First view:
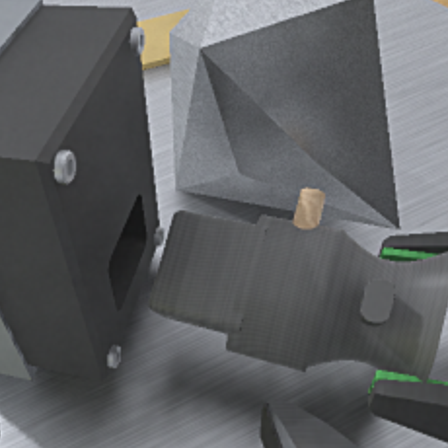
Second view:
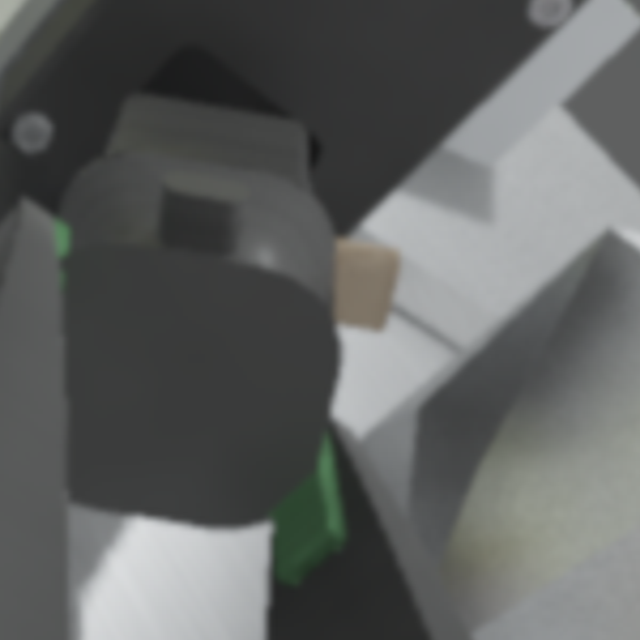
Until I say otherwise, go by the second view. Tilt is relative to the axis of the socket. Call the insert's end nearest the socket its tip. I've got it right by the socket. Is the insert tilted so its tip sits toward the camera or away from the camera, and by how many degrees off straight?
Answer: Tip away from the camera, 4°
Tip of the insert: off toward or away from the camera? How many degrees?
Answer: Away, 4°
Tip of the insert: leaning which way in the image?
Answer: Right
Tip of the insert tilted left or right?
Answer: Right
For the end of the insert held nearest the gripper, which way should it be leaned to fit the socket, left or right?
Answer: right
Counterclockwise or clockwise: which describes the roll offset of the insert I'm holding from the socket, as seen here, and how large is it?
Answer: Counterclockwise, 31°.
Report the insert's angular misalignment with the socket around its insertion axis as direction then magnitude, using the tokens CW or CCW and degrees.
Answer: CCW 31
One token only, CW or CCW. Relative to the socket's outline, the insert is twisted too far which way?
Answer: CCW
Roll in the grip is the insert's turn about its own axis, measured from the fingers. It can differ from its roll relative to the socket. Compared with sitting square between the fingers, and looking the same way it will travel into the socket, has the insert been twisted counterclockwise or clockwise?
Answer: counterclockwise
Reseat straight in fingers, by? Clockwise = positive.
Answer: +31°
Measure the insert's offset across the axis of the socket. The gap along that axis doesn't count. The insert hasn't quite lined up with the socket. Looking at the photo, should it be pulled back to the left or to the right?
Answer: It should be pulled back to the right.
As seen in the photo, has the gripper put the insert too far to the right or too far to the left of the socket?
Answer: It has put it too far to the left.
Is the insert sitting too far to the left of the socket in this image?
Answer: Yes
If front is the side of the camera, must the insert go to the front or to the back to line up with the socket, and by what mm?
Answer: To the back, 2.0 mm.
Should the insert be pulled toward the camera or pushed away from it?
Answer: pushed
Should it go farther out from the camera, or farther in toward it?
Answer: Farther out from the camera, 2.0 mm.
